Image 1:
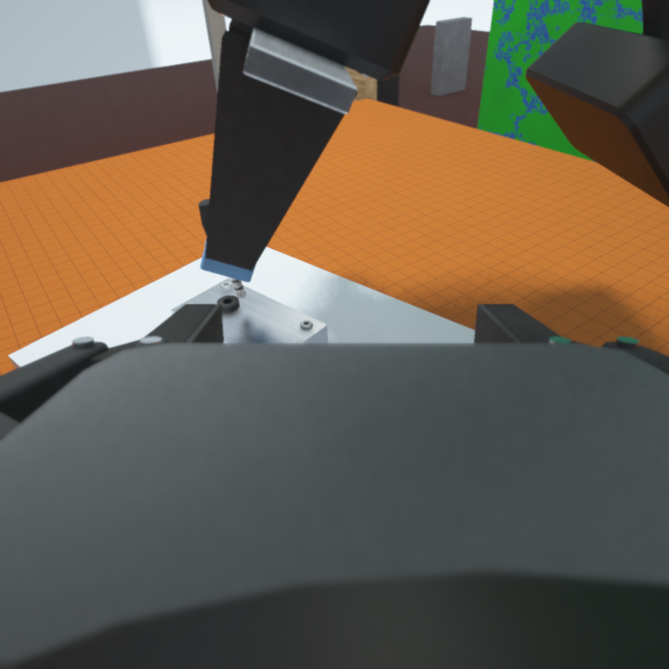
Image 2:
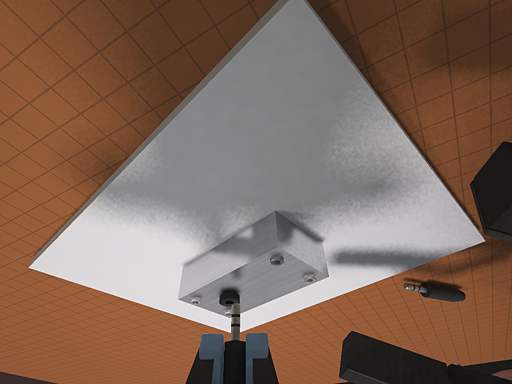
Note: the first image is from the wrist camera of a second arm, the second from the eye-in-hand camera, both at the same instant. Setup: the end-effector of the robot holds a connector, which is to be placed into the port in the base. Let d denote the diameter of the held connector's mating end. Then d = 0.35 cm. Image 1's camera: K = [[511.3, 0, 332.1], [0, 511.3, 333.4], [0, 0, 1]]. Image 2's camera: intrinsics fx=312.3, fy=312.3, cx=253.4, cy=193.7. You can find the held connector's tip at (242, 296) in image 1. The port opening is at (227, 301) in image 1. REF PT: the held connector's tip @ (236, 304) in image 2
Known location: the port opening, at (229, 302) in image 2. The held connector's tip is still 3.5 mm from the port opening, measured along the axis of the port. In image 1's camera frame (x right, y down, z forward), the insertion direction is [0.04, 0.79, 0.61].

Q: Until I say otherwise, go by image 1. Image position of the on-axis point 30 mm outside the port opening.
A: (214, 233)
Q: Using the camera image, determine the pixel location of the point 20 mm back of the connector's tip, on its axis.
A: (225, 252)
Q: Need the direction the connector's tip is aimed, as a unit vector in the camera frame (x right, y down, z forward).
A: [0.21, 0.77, 0.61]
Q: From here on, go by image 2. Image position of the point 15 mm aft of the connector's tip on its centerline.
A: (235, 345)
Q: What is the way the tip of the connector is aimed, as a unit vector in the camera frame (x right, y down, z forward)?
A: [-0.01, -0.84, 0.54]
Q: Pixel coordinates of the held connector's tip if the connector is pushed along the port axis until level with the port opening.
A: (236, 295)
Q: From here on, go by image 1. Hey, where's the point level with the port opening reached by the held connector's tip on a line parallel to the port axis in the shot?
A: (243, 304)
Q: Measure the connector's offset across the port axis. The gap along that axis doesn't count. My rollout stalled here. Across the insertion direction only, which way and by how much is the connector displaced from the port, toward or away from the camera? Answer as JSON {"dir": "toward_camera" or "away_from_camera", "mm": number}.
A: {"dir": "toward_camera", "mm": 4.0}
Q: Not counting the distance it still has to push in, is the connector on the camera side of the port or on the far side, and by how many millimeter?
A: On the camera side, 4.0 mm.
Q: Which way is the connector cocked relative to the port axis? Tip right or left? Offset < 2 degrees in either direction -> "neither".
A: Right
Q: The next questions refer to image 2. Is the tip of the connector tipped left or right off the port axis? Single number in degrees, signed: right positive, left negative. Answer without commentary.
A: 0
